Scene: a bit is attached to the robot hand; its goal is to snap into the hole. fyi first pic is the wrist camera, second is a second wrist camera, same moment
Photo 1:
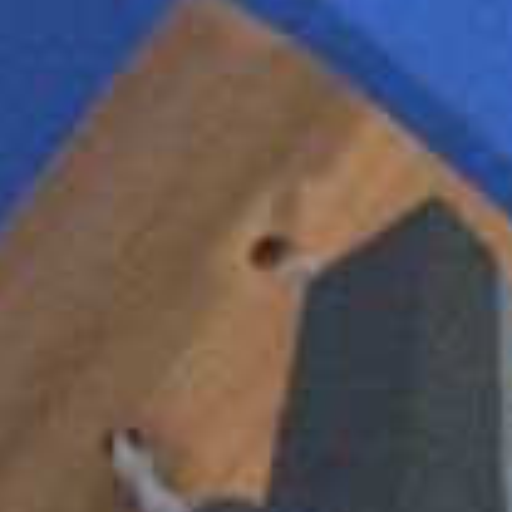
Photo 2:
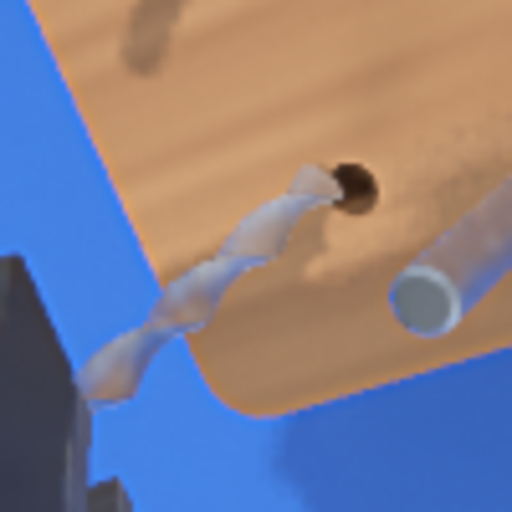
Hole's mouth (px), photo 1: (269, 254)
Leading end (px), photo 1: (292, 269)
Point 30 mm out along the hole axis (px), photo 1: (397, 375)
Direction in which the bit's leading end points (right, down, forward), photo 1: [-0.46, -0.18, 0.87]
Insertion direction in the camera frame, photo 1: [-0.45, -0.38, 0.81]
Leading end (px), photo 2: (322, 181)
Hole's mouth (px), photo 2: (351, 189)
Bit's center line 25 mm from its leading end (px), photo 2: (114, 374)
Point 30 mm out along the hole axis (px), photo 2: (138, 351)
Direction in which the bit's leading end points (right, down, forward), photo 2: [0.56, -0.42, 0.71]
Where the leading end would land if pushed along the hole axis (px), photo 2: (337, 170)
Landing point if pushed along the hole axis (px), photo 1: (282, 260)

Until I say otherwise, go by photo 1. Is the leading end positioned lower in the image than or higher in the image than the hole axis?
Lower

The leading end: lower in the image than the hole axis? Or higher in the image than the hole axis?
Lower

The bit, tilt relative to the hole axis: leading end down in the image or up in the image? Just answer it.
Down

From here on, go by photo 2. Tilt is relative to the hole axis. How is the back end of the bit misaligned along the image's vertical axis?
Tilted down

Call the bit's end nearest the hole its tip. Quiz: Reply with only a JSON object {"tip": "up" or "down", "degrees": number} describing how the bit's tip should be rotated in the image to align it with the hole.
{"tip": "down", "degrees": 11}

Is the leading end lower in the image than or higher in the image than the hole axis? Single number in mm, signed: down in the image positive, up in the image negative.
-1

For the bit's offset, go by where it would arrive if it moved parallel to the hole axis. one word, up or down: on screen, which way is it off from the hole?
up
